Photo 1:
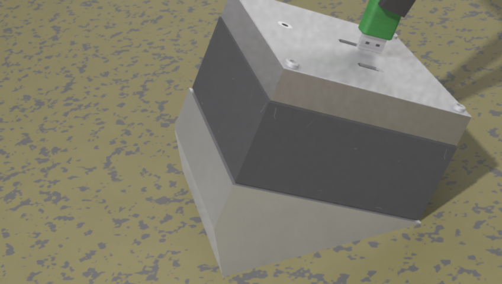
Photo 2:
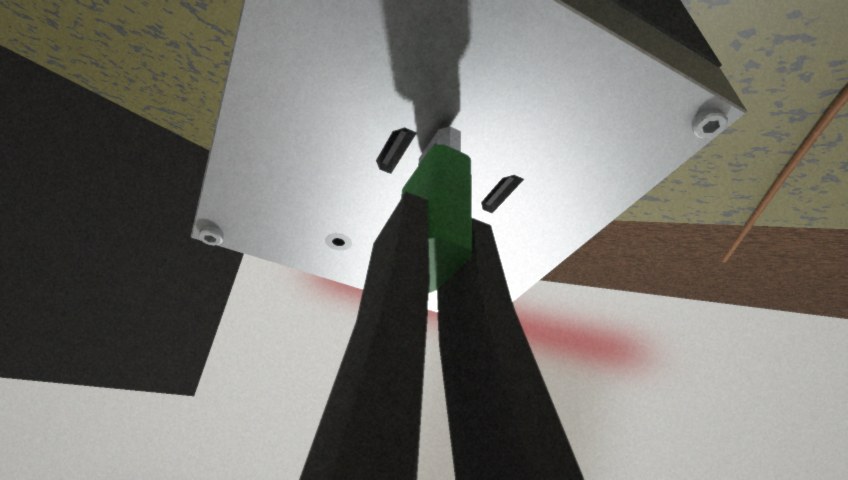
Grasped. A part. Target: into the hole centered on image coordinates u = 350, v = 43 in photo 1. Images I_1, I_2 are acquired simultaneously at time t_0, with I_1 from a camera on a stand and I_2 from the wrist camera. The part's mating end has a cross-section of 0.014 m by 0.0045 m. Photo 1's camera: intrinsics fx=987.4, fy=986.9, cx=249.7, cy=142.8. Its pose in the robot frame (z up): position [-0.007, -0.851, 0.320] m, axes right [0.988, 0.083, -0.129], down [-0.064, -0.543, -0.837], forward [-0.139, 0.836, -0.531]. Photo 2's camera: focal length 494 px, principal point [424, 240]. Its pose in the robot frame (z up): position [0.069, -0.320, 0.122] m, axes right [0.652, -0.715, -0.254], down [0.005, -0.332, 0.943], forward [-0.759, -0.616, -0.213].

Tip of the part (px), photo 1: [368, 49]
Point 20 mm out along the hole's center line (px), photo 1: [365, 9]
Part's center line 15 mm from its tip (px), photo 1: [378, 23]
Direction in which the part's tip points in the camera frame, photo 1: [-0.32, 0.86, 0.40]
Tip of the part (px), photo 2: [437, 147]
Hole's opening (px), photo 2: [393, 150]
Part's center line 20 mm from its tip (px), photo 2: [433, 213]
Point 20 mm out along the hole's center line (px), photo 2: [386, 212]
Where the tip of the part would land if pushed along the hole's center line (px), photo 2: [437, 142]
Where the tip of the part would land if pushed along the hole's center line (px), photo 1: [366, 52]
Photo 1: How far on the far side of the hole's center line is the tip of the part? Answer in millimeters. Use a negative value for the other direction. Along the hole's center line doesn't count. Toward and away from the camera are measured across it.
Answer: -4
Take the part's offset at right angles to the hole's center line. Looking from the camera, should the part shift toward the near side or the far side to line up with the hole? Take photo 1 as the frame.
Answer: Far side
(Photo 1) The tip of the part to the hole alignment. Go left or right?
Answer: Left
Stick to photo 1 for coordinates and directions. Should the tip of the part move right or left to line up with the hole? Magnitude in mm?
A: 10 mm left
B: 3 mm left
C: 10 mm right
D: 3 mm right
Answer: A
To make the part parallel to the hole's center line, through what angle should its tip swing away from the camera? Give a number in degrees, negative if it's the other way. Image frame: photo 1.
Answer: -1
